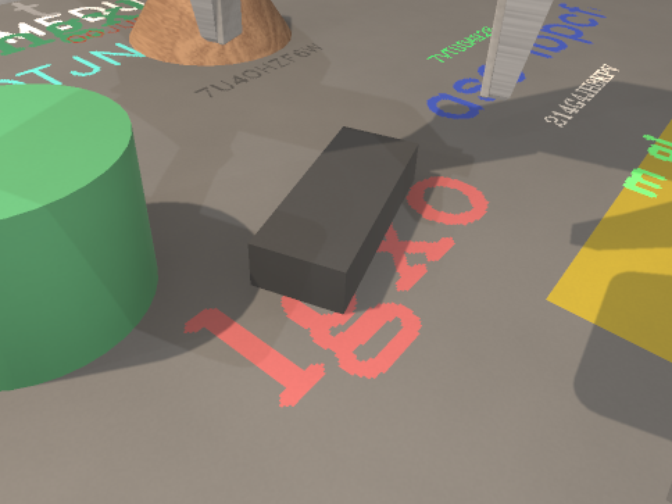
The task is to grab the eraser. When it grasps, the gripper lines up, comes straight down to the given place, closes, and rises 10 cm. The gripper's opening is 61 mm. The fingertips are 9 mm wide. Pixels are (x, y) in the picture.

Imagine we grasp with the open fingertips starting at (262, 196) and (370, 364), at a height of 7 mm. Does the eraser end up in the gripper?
No.
